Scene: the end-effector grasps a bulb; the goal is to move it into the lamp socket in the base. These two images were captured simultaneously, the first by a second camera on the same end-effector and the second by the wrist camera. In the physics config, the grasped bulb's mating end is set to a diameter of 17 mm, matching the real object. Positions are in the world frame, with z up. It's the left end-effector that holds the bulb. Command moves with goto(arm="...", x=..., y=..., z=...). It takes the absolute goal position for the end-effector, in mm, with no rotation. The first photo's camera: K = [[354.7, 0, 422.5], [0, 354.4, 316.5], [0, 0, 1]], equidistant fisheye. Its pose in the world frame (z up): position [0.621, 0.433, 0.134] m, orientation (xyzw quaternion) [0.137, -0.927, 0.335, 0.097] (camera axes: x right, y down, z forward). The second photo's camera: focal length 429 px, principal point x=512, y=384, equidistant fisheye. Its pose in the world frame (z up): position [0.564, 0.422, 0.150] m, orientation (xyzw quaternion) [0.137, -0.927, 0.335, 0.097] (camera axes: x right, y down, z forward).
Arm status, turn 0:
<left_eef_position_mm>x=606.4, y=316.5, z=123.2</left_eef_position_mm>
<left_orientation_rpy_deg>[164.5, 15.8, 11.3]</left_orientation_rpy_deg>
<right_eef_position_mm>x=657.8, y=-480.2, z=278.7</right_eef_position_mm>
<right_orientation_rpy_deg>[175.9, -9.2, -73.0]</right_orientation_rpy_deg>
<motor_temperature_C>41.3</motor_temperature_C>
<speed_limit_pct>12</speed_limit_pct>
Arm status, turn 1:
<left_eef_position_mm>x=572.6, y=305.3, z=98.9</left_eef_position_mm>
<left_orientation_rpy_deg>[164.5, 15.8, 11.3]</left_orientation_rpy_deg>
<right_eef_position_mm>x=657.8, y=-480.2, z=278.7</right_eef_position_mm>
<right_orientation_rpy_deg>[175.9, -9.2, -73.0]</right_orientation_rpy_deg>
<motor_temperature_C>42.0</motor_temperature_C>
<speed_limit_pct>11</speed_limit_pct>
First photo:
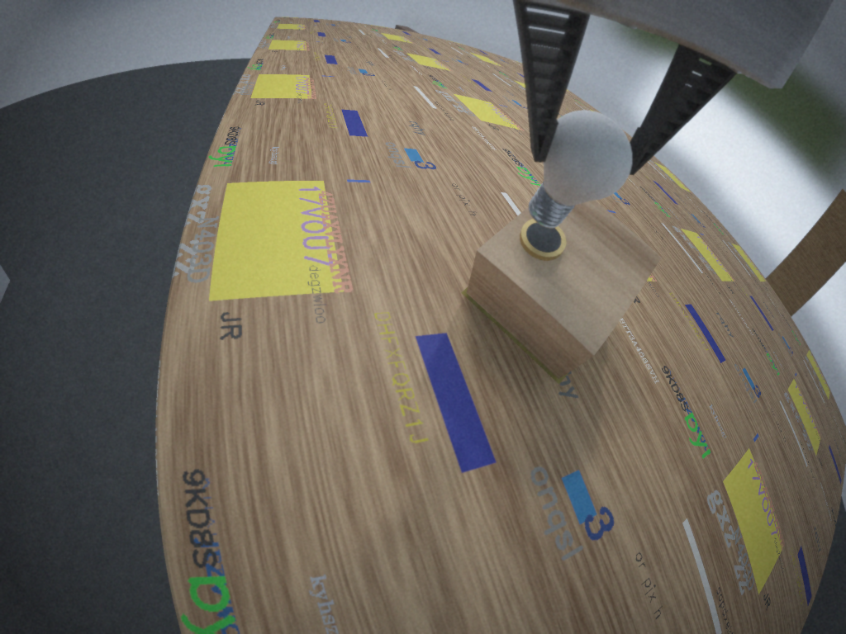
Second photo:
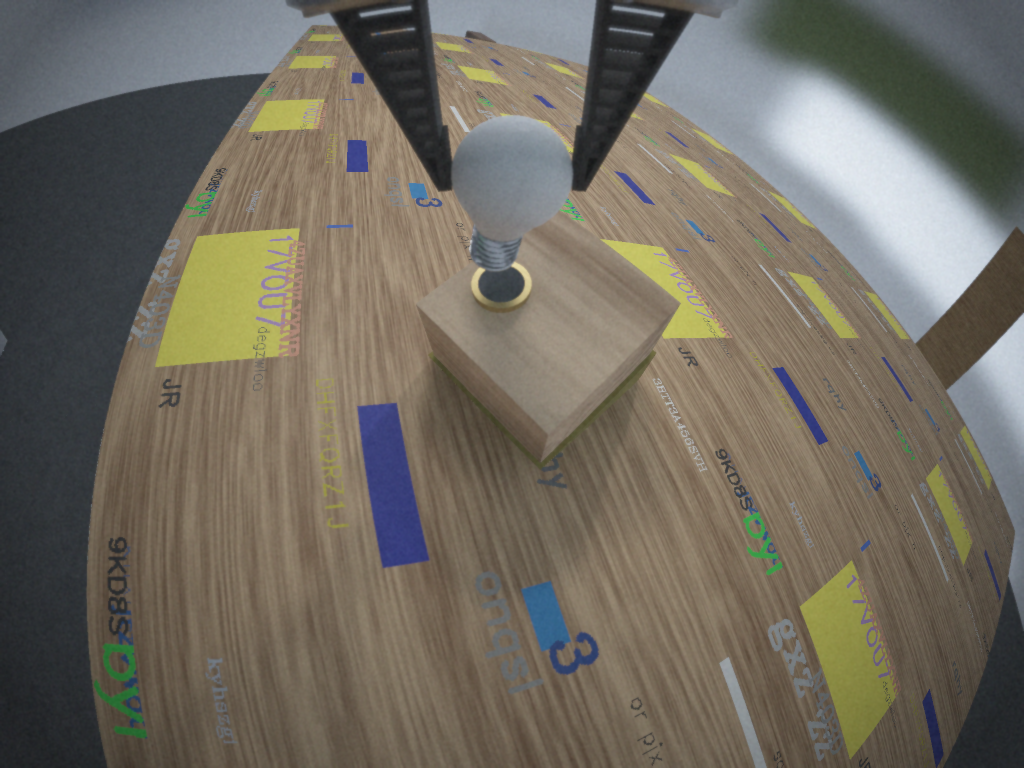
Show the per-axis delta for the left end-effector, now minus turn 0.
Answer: x=-33.8, y=-11.2, z=-24.3

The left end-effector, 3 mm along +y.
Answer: goto(arm="left", x=572.6, y=308.3, z=98.9)

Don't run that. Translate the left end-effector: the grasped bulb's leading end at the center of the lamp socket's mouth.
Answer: goto(arm="left", x=566.5, y=304.4, z=87.3)
